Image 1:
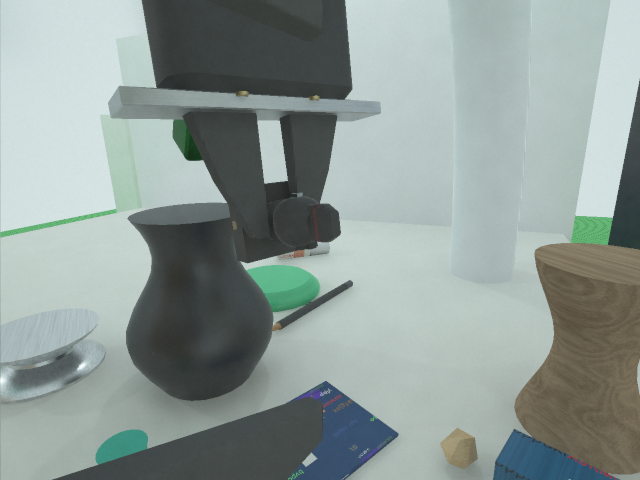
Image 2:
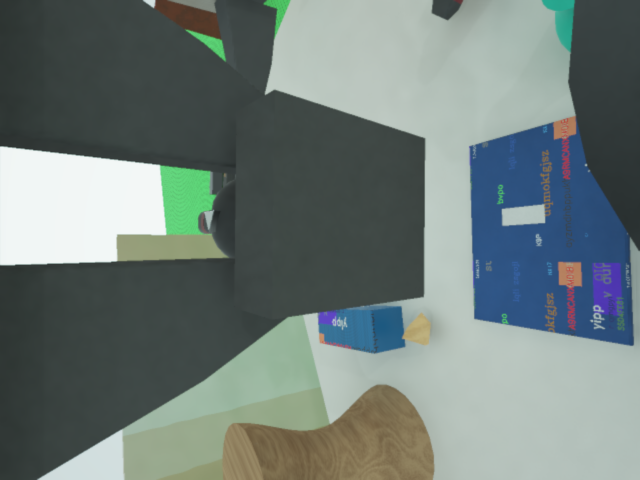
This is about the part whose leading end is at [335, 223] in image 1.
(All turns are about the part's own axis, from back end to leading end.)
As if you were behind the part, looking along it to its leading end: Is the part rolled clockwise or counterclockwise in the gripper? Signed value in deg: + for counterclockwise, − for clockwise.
-1
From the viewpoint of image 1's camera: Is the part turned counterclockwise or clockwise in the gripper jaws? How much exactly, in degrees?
1 degree counterclockwise
